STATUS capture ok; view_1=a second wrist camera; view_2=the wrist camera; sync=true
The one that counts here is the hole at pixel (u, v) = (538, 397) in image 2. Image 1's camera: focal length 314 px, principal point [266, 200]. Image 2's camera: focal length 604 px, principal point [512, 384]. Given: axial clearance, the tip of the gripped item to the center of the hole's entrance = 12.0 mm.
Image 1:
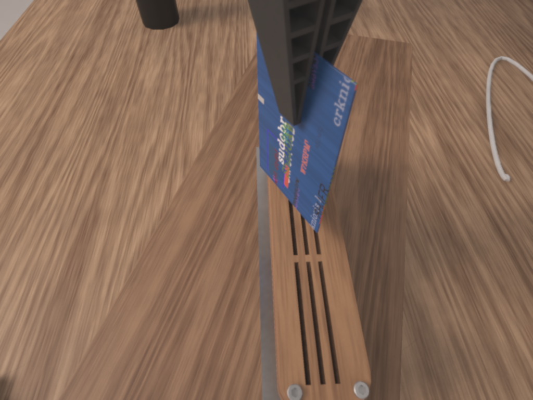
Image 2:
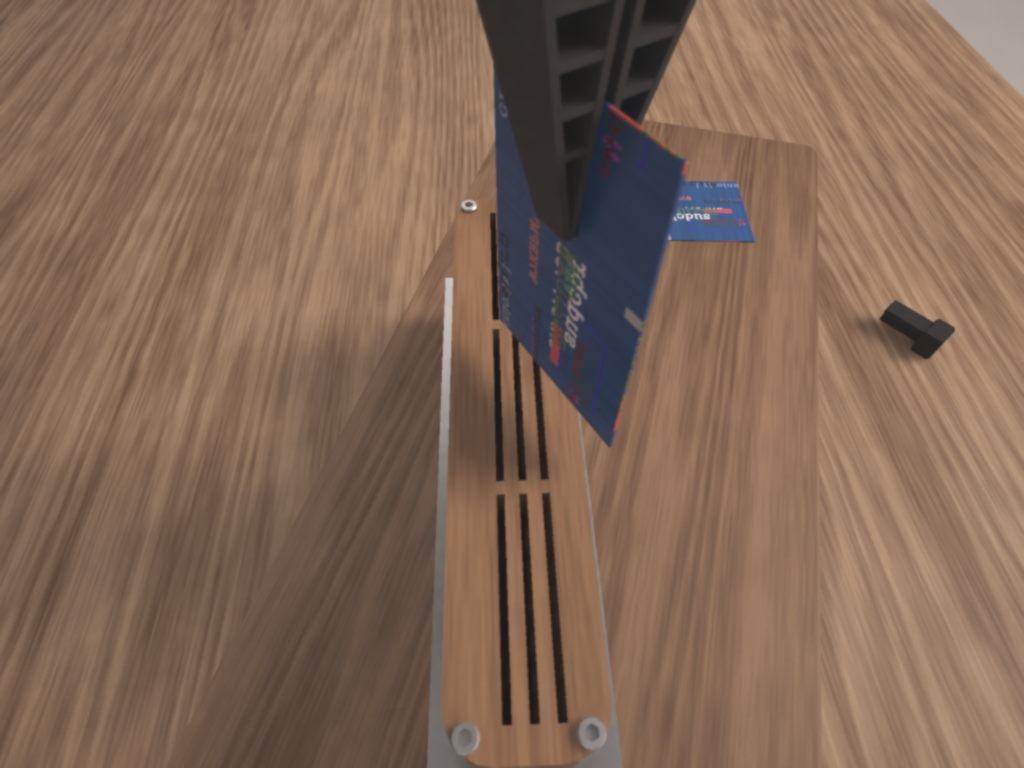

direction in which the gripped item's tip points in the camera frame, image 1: [0.00, 0.58, 0.82]
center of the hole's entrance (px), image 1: [291, 211]
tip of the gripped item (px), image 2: [551, 378]
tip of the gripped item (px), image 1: [286, 196]
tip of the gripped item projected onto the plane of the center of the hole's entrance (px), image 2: [549, 401]
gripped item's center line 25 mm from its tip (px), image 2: [556, 320]
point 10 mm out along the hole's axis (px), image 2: [539, 377]
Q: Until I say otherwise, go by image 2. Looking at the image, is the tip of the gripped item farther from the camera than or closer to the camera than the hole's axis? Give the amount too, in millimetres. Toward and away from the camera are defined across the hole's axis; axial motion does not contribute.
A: 1.4 mm closer
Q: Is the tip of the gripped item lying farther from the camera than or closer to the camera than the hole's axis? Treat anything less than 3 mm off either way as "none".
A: none
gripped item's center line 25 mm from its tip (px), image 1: [289, 166]
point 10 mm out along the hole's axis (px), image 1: [292, 201]
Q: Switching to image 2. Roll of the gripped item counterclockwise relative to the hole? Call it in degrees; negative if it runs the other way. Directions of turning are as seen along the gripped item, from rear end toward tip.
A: 31
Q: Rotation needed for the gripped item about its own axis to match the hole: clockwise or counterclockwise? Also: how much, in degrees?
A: 31° clockwise
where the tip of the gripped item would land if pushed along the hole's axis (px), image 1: [285, 208]
